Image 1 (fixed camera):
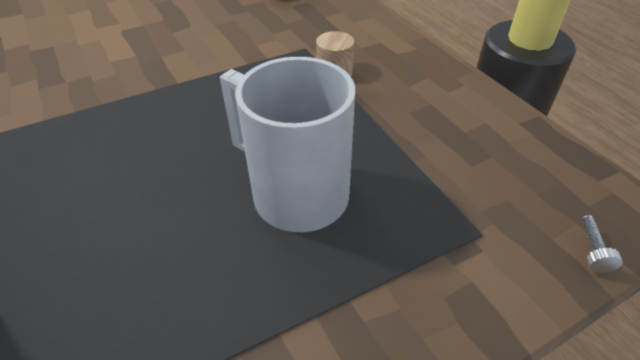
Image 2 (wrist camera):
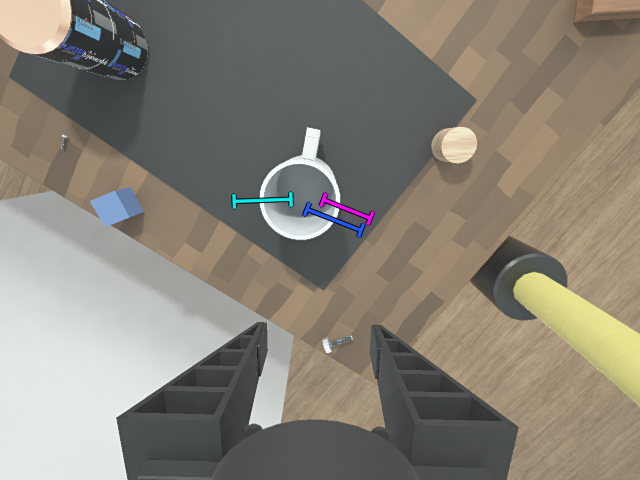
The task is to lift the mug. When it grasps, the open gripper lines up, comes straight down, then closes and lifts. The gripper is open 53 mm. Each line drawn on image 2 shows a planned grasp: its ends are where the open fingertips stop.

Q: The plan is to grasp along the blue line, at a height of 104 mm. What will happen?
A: The fingers miss it, and close on air.

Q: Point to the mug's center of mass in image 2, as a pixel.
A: (304, 186)
